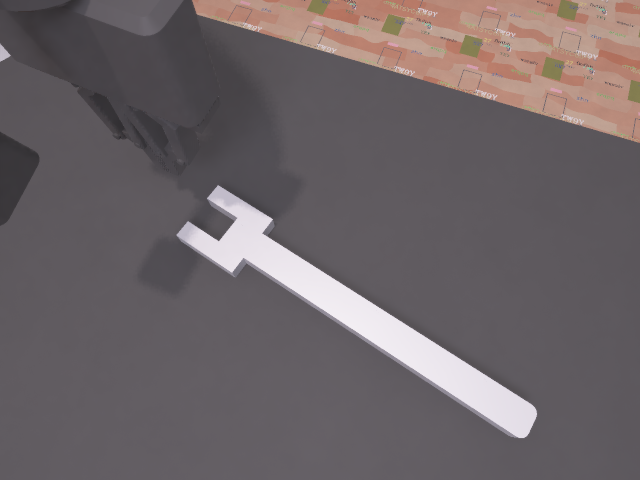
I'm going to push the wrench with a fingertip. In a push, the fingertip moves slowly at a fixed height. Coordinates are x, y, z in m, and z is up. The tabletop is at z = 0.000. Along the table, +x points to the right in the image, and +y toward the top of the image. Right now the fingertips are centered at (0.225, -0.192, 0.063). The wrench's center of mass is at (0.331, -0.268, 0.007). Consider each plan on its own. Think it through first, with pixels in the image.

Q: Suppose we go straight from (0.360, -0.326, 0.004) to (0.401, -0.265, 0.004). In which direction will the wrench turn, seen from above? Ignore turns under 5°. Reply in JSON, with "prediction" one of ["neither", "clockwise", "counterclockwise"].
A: Center of mass: (334, 300)
Path: (379, 387) to (432, 297)
Looking along the push, its line passes 0.057 m right of the center of mass.
Pushing on the right turns it counterclockwise.
Answer: {"prediction": "counterclockwise"}

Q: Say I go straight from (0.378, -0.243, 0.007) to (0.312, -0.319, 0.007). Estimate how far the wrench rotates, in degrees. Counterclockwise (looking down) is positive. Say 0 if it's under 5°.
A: Center of mass: (334, 300)
Path: (399, 266) to (306, 375)
Looking along the push, its line passes 0.019 m left of the center of mass.
Pushing on the left turns it clockwise.
Answer: -31

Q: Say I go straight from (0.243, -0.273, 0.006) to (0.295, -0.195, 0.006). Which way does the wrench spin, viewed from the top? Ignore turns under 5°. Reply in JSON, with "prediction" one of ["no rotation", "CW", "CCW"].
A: Center of mass: (334, 300)
Path: (209, 308) to (286, 207)
Looking along the push, its line passes 0.070 m left of the center of mass.
Pushing on the left turns it clockwise.
Answer: {"prediction": "CW"}

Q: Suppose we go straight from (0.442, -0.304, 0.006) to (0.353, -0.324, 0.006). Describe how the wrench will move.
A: Center of mass: (334, 300)
Path: (500, 352) to (368, 383)
Looking along the push, its line passes 0.059 m left of the center of mass.
Pushing on the left turns it clockwise.
Answer: It slides, and turns clockwise by about 25° (seen from above).
